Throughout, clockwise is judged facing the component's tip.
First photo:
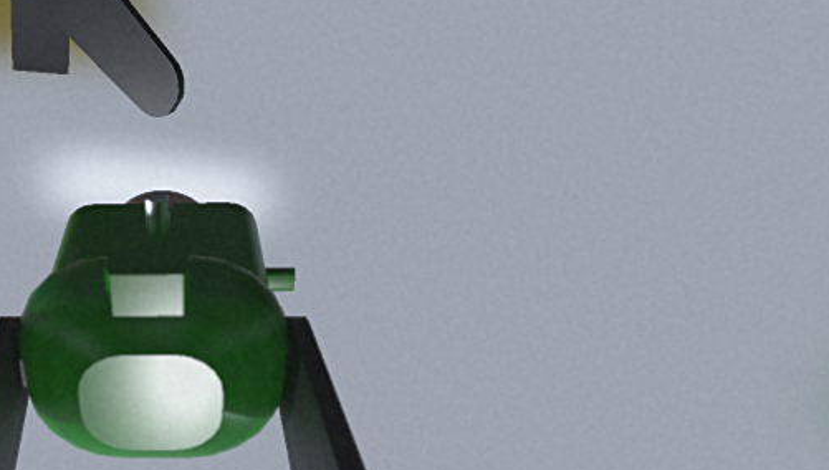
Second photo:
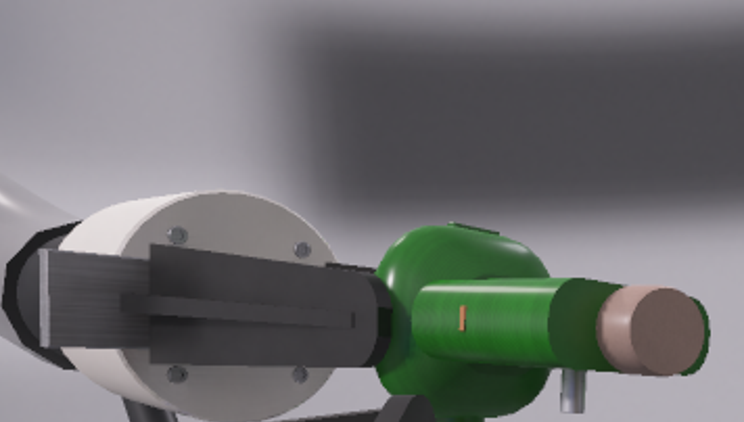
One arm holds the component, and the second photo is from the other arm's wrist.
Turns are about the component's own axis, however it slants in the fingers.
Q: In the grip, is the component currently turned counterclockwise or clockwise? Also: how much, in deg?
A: Clockwise, 2°
